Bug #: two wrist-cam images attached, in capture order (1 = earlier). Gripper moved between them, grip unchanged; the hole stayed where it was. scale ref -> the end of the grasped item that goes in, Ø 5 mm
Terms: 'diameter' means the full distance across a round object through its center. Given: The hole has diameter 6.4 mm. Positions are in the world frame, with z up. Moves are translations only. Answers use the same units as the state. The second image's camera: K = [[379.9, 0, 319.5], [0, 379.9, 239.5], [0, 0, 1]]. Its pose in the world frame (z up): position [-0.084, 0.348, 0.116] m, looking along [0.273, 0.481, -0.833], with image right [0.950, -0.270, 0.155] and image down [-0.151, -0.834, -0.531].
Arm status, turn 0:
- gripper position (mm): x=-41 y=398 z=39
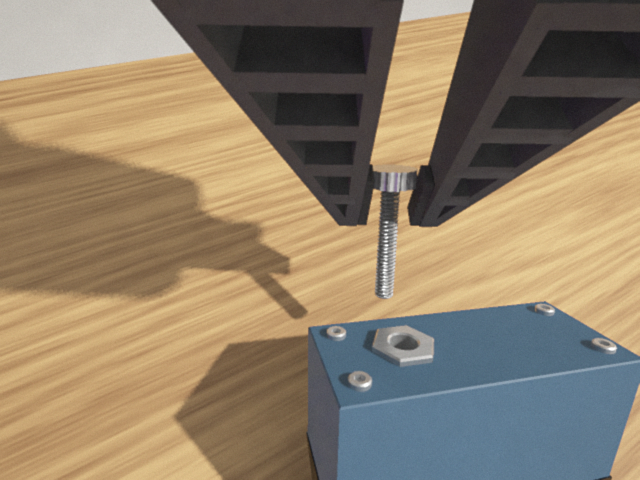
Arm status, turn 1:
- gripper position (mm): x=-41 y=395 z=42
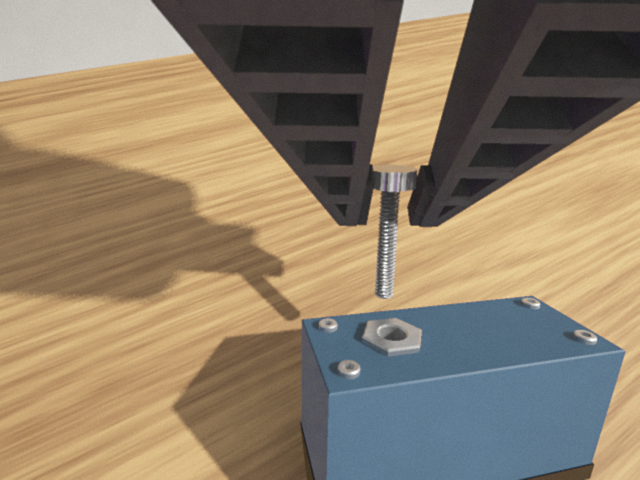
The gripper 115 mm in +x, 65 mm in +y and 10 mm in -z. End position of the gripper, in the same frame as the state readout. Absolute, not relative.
x=74 y=460 z=32
